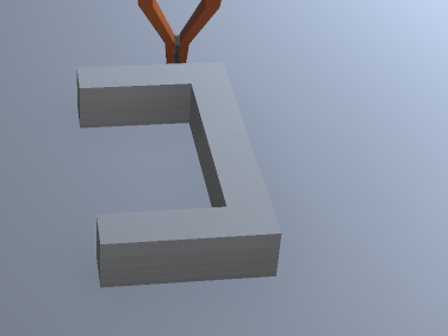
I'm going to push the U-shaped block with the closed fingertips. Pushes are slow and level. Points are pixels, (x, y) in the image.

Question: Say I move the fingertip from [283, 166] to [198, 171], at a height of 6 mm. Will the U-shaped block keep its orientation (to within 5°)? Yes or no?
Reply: Yes
